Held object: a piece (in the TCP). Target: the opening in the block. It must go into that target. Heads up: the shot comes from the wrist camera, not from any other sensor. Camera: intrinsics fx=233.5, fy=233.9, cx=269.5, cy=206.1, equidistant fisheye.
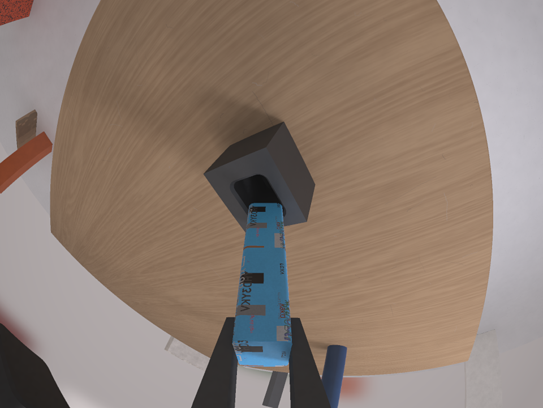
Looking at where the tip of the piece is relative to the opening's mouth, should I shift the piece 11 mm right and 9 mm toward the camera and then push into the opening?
Not yet. That move goes the wrong way. Tilt the piece's tail end 11.9 degrees left and 13.4 degrees away from the camera, pivoting on its tip. Turn it 27.9 degrees counterclockwise, as seen from its tail end. Move the piece 11 mm left and 9 mm toward the camera. Then slide it straight in.
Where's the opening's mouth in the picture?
x=257, y=200
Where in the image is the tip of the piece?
x=265, y=221
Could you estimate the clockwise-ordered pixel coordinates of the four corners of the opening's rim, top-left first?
x=229, y=185, x=261, y=174, x=286, y=214, x=254, y=222
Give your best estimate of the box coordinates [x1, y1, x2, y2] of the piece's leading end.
[248, 203, 282, 238]
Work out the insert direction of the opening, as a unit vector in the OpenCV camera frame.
[0.27, -0.63, 0.73]
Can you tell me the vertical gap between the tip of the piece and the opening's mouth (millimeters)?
5 mm
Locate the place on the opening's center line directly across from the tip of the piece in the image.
x=255, y=205
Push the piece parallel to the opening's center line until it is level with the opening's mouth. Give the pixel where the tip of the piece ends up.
x=268, y=216
